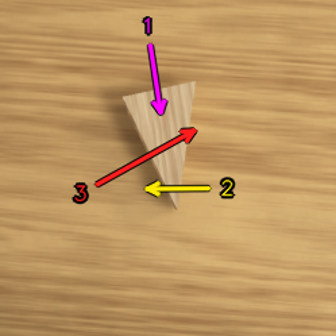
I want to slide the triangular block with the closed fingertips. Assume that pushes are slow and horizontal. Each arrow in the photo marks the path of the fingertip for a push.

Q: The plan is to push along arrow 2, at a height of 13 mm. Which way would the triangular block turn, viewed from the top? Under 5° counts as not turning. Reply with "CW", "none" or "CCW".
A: CW
